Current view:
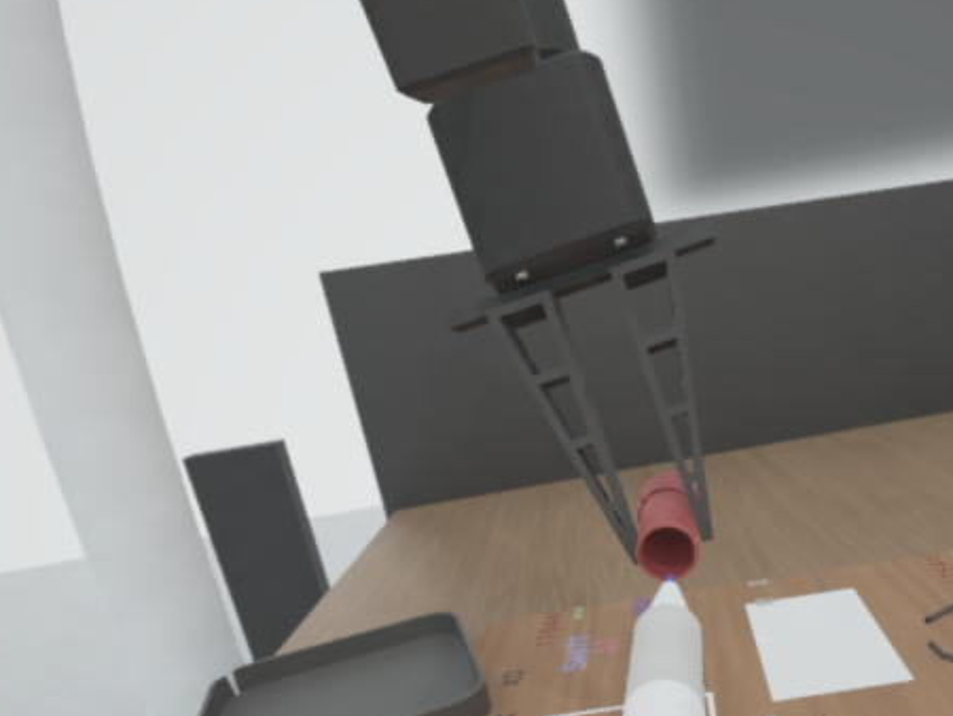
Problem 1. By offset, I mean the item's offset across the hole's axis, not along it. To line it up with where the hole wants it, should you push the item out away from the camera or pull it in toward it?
Pull in
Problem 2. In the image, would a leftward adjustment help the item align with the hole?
Yes
